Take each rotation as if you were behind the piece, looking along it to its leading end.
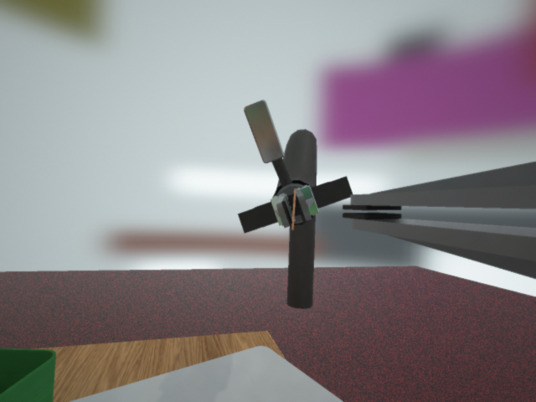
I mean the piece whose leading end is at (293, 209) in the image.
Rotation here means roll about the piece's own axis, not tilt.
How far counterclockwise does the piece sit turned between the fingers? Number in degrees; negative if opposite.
23

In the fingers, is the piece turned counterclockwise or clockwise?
Counterclockwise

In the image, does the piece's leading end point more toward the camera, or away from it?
Toward
